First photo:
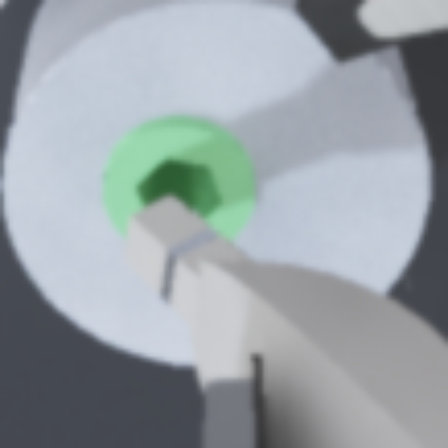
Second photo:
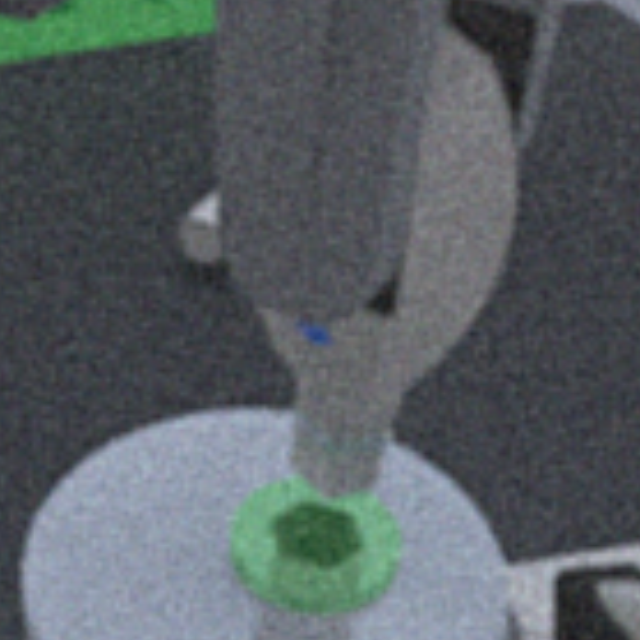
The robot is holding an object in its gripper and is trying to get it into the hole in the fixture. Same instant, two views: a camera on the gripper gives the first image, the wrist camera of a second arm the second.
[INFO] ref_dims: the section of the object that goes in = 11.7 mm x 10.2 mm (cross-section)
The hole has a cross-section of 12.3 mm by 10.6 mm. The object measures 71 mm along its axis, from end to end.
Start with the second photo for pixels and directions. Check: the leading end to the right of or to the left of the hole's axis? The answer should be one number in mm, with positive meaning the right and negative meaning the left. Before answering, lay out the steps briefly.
Leading end at [338, 458], hole at [316, 533]
Gap along the axis ≈ 10.8 mm
Pushed straight in, it lands at [329, 524]
Its miss has a component of 11.2 px to the right
Scale that way ≈ 8.19 px/mm
Offset = 11.2 / 8.19 = 1.4 mm
=> 1.4
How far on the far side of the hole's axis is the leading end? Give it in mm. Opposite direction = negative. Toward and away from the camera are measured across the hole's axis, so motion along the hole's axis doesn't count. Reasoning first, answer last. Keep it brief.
The second photo: leading end at [338, 458], hole at [316, 533]
The first photo: leading end at [161, 237], hole at [179, 195]
Let g be the gap along the axis, d the offset away from the second photo's camera, and s the offset to the right in the second photo
s ≈ 1.4 mm
In the second photo it looks 9.0 mm out along the axis: 0.72 g + 0.7 d = 9.0
In the first photo it looks -2.2 mm across the axis (right is positive): -0.88 d - 0.47 s = -2.2
Solving: g = 10.8 mm, d = 1.8 mm
=> 1.8
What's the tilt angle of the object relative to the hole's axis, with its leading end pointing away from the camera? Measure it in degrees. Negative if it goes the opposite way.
26
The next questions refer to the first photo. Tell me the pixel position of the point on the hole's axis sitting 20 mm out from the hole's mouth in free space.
[179, 281]
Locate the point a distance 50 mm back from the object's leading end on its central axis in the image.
[349, 403]
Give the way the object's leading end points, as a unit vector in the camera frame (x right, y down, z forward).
[-0.41, -0.41, 0.81]
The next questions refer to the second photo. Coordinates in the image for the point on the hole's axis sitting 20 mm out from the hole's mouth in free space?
[333, 405]
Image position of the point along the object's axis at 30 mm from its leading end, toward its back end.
[360, 336]
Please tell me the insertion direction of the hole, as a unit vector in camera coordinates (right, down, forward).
[-0.02, 0.69, 0.73]
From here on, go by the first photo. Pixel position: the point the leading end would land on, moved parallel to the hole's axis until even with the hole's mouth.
[162, 193]
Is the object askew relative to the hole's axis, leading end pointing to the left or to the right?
left
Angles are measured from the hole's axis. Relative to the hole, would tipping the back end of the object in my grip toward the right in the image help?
No
